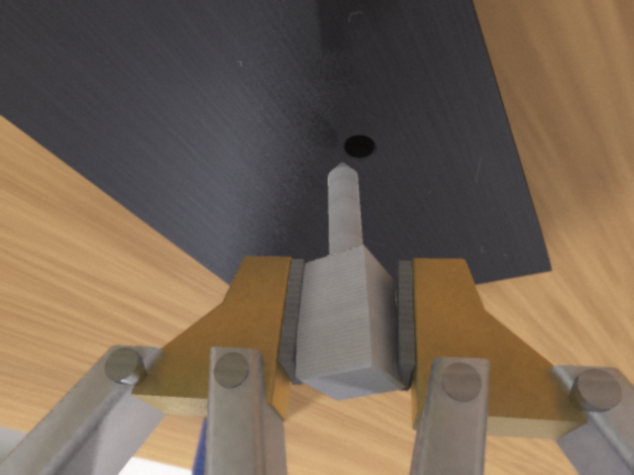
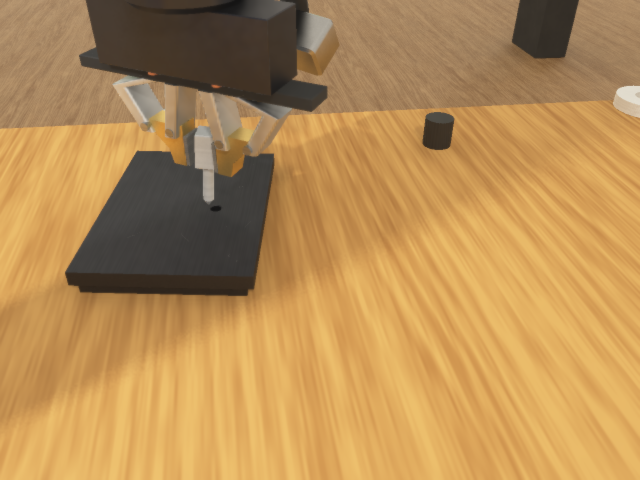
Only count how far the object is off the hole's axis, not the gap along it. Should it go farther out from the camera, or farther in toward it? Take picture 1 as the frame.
Farther in toward the camera, 2 mm.

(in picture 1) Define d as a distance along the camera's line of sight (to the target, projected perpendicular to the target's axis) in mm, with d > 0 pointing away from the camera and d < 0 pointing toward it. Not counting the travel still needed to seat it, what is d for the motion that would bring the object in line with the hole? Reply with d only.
-2

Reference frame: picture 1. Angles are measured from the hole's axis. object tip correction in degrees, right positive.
5.2

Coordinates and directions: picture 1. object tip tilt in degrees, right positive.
-5.2

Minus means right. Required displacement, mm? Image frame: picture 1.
-3 mm
